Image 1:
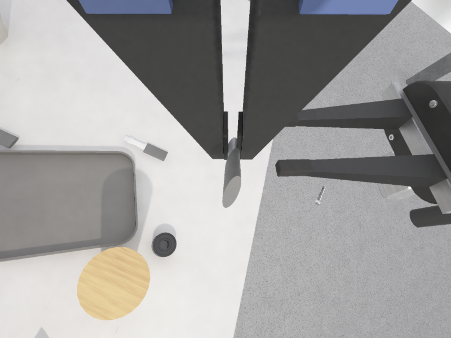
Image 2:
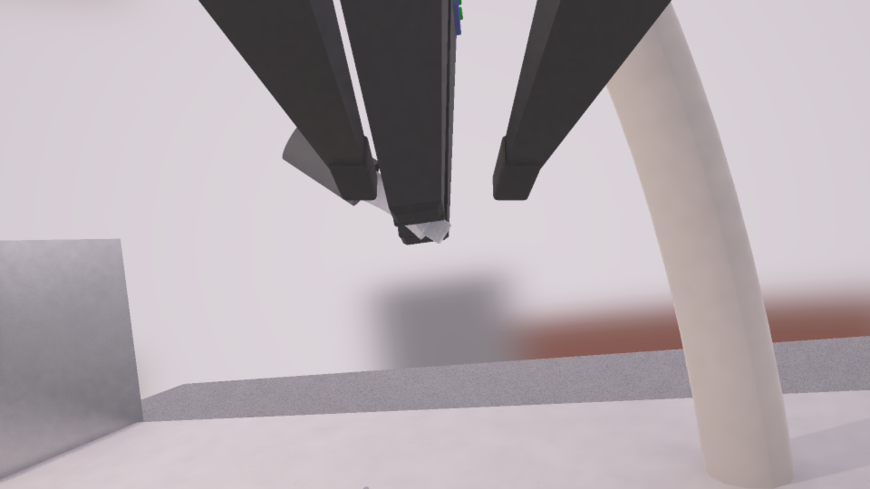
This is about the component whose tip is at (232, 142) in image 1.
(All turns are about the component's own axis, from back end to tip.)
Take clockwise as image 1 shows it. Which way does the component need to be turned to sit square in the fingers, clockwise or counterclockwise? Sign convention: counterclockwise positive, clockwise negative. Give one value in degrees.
19
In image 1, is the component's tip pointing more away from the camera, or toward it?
away
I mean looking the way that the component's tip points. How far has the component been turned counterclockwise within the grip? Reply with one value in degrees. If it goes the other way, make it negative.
-19
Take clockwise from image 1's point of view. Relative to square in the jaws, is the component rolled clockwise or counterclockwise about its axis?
clockwise
